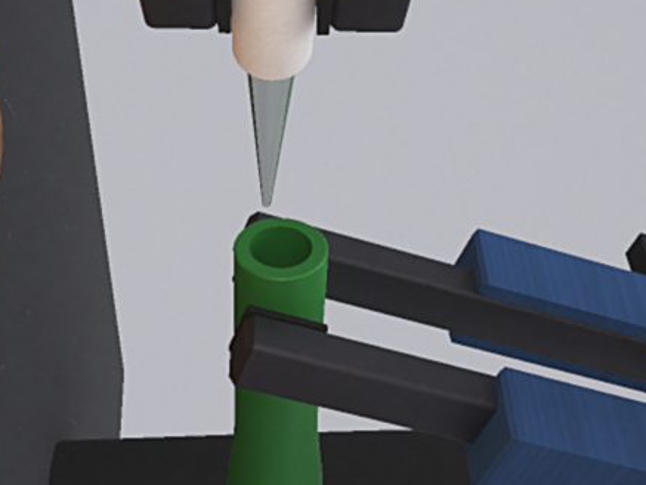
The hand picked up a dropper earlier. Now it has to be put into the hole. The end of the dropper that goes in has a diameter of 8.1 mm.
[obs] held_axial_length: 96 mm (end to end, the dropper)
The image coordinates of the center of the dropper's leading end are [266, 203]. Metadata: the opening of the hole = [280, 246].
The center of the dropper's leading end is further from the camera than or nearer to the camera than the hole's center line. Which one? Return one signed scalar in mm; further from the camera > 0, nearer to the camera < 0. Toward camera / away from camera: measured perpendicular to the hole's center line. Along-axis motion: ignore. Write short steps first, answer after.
Tip at [266, 203], hole at [280, 246]
Gap along the axis ≈ 23.5 mm
Pushed straight in, it lands at [265, 294]
Its miss has a component of 47.9 px nearer to the camera
Scale that way ≈ 3.29 px/mm
Offset = 47.9 / 3.29 = 14.6 mm
So: -14.6
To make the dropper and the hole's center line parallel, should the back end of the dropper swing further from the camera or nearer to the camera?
further
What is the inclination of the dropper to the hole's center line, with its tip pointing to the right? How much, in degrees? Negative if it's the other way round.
-1
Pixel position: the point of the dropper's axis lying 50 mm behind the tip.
[271, 55]
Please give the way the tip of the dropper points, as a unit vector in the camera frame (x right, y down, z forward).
[-0.02, 0.41, 0.91]
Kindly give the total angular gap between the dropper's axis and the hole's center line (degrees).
25°
